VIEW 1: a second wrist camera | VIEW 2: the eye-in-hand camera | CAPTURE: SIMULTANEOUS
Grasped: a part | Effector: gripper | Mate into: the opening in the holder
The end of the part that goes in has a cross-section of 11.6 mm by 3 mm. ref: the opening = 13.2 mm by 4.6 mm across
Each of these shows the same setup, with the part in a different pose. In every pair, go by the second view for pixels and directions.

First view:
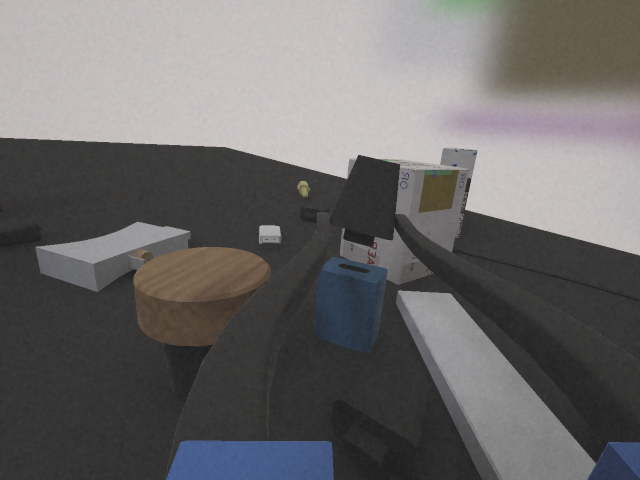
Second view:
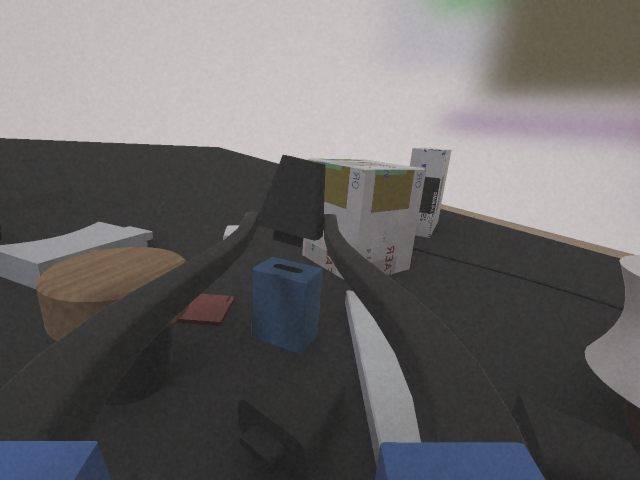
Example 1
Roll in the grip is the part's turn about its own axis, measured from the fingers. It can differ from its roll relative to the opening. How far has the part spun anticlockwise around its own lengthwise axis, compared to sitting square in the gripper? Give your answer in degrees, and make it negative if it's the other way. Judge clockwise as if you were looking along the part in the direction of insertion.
-14.2
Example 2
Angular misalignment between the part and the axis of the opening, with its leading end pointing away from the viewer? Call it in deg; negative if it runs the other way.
-2.4
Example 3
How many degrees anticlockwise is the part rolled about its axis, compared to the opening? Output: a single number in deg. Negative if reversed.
10.4
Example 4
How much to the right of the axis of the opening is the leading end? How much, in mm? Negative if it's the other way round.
-1
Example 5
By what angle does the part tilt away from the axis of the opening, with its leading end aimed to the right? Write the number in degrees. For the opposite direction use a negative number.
-8.8
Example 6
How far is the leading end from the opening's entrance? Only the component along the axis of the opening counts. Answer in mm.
12 mm

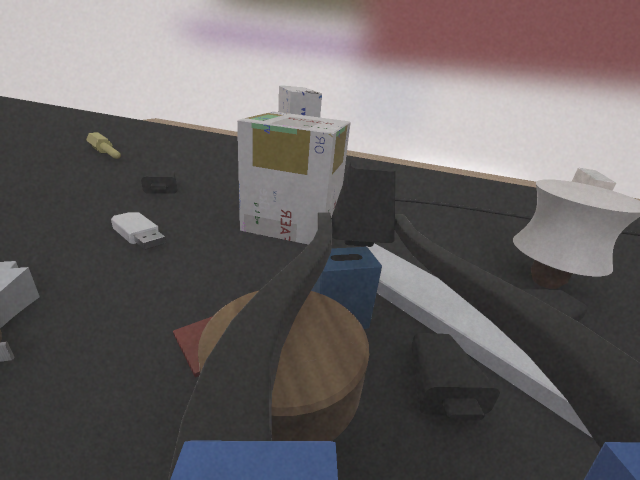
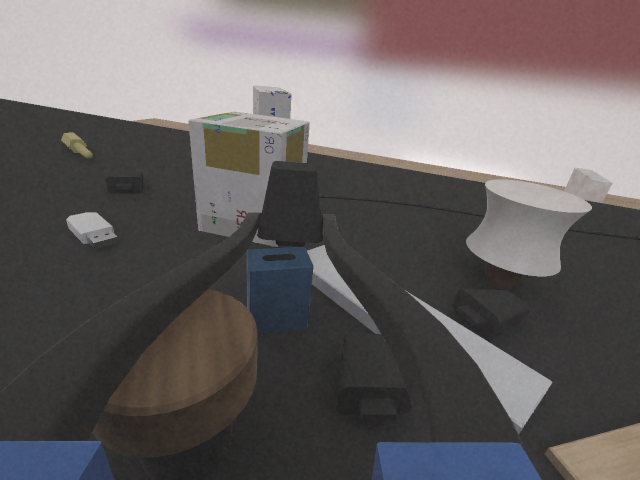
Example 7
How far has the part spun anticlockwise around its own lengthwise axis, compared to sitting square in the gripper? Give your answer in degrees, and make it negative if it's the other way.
-0.3
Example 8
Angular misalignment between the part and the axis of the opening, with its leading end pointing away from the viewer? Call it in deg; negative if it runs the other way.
3.7
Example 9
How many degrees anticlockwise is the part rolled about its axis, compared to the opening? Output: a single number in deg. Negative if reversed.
-14.6
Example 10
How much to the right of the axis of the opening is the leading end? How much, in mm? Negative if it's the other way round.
4
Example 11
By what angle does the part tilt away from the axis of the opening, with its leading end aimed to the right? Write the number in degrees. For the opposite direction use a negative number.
0.4
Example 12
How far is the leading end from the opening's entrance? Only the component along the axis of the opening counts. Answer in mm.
6 mm

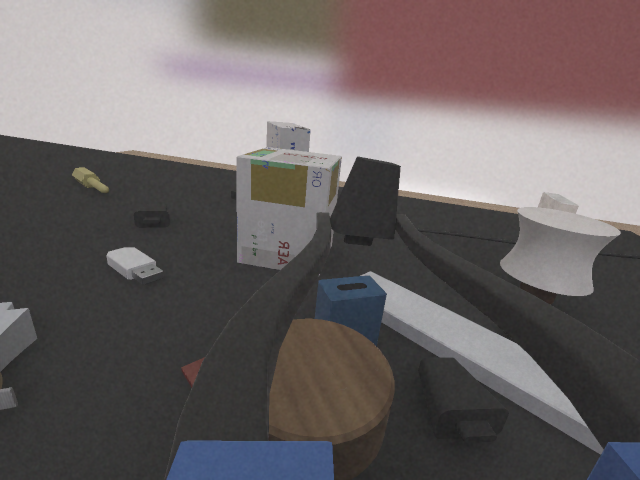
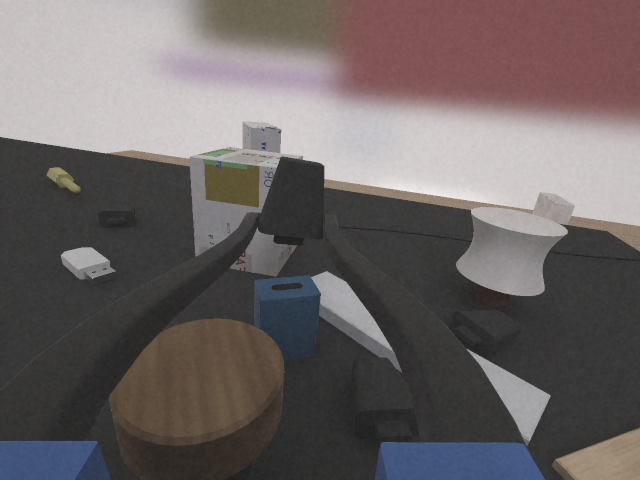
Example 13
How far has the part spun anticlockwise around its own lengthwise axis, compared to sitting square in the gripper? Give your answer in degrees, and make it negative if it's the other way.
13.0
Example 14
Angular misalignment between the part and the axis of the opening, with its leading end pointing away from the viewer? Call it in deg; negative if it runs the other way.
-1.5
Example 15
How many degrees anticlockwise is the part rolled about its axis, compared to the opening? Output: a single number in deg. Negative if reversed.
-5.3
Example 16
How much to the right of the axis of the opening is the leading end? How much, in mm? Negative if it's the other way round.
-1
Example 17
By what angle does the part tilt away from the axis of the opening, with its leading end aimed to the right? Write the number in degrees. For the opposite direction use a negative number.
-6.3
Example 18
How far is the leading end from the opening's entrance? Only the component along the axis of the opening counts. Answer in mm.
20 mm
